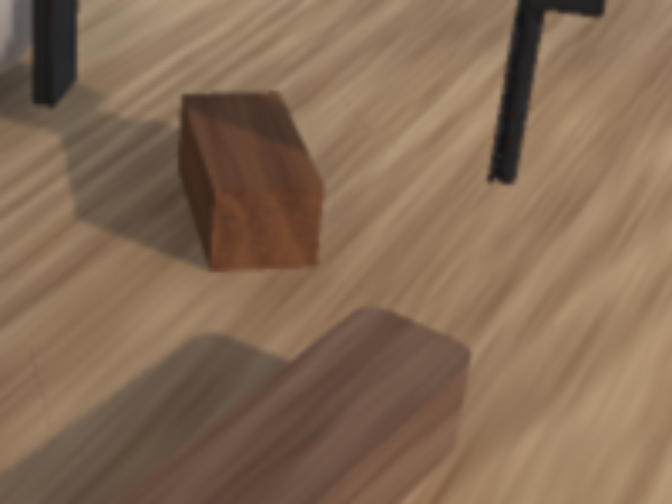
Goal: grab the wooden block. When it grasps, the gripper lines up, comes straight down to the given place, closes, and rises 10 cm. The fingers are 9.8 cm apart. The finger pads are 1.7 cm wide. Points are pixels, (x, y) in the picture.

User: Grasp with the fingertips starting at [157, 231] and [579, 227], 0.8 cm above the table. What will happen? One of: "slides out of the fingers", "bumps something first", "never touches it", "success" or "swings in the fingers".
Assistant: slides out of the fingers
